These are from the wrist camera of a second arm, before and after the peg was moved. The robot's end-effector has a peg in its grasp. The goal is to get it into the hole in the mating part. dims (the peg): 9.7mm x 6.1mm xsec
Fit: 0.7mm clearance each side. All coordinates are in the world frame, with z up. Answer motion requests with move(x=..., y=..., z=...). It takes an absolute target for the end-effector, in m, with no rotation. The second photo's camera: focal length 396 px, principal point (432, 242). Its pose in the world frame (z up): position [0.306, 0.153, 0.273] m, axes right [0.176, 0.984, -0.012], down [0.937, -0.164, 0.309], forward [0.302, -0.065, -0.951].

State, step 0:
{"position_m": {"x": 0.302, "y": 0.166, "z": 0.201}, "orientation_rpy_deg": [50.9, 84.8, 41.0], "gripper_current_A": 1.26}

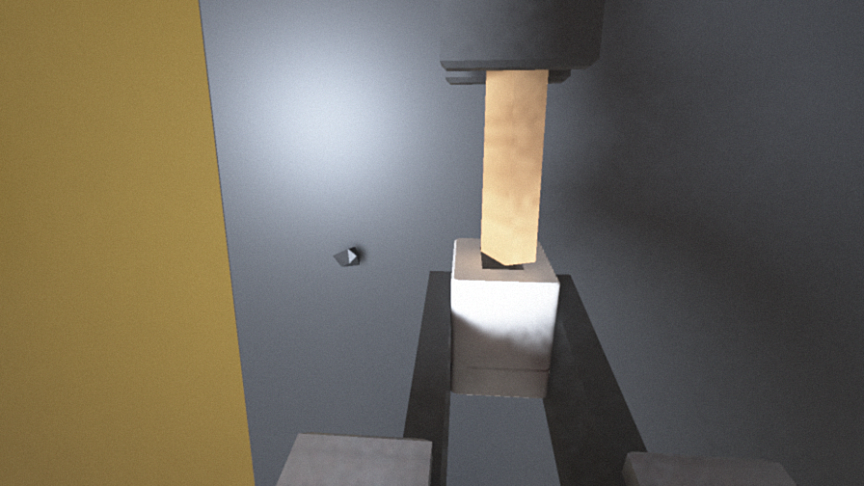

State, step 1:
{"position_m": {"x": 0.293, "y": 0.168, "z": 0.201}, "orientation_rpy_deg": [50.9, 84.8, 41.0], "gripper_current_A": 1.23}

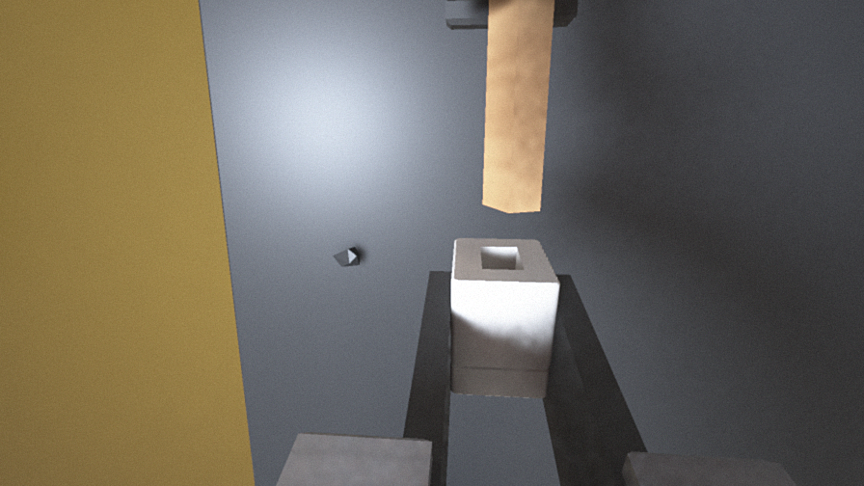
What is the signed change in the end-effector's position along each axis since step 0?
{"x": -0.009, "y": 0.002, "z": 0.000}
